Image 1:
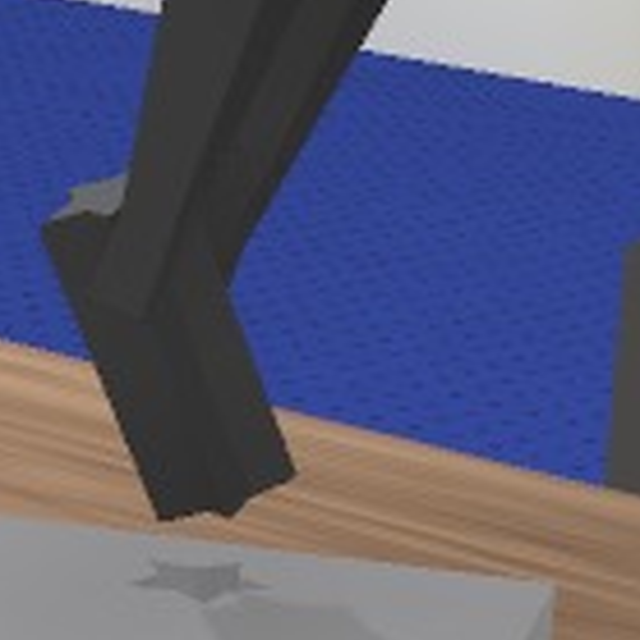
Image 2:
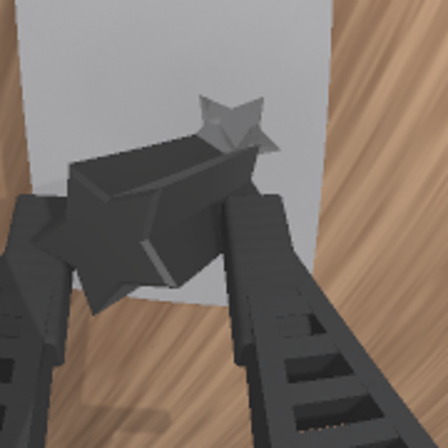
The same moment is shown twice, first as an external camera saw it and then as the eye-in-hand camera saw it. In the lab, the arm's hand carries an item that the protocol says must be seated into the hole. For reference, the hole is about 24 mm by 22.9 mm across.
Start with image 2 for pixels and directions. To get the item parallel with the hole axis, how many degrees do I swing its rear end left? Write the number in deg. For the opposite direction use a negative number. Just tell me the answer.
-16
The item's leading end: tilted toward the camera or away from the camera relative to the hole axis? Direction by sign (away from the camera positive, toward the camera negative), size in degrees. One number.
18
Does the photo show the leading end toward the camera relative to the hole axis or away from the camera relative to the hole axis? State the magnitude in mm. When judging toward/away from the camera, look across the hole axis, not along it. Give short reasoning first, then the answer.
Image 2: leading end at [221, 183], hole at [231, 135]
Image 1: leading end at [228, 492], hole at [199, 580]
Let g be the gap along the axis, d the offset away from image 2's camera, and s the offset to the right in image 2
s ≈ 0.1 mm
In image 2 it looks 10.8 mm out along the axis: 0.45 g + 0.89 d = 10.8
In image 1 it looks 14.2 mm out along the axis: 0.96 g - 0.11 d + 0.27 s = 14.2
Solving: g = 15.3 mm, d = 4.4 mm
Answer: 4.4 mm away
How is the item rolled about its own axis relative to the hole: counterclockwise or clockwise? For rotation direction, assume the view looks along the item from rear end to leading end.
Clockwise
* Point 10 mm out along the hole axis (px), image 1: [201, 520]
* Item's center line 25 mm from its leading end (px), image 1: [173, 353]
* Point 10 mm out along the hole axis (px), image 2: [227, 154]
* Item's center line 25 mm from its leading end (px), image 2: [177, 206]
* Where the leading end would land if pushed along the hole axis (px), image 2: [228, 150]
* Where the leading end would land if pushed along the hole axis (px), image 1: [224, 584]
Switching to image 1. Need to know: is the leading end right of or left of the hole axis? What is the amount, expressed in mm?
4.1 mm right
